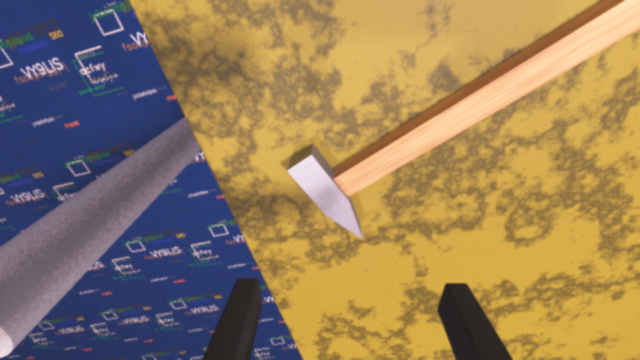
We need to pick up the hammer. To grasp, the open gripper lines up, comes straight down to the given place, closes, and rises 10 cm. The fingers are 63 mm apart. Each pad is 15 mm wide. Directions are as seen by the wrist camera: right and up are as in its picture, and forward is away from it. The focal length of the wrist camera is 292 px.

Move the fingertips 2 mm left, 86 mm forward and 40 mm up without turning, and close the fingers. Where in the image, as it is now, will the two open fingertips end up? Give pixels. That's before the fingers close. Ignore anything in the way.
(285, 179) and (382, 181)

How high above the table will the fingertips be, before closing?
26 mm

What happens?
The fingers miss it, and close on air.
